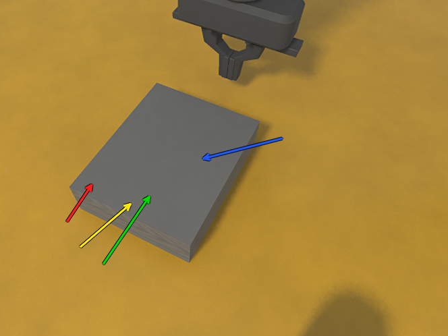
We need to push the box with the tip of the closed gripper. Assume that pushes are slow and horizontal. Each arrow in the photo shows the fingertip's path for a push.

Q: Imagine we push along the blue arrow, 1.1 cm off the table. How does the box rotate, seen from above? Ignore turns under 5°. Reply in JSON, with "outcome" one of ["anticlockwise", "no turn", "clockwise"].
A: {"outcome": "anticlockwise"}
